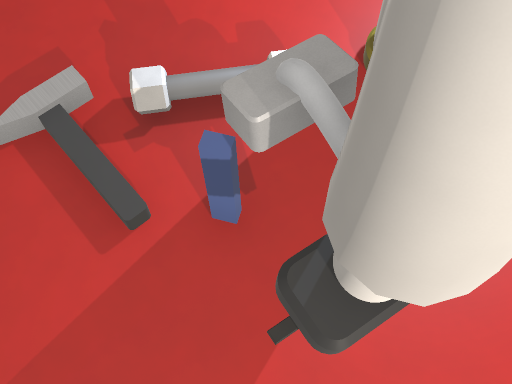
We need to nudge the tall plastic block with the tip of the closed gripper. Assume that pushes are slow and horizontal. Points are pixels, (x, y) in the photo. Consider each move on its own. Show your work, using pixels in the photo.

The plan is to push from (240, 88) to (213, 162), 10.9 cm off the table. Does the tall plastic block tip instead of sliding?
Center of mass: (222, 181)
The push is 10.9 cm up, and the edge of the base is 0.7 cm past the center of mass.
Tipping takes table friction over about 0.1, and most tables have more.
Answer: Yes

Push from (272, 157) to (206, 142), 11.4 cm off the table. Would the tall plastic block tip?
Center of mass: (222, 181)
The push is 11.4 cm up, and the edge of the base is 1.2 cm past the center of mass.
Tipping takes table friction over about 0.1, and most tables have more.
Answer: Yes
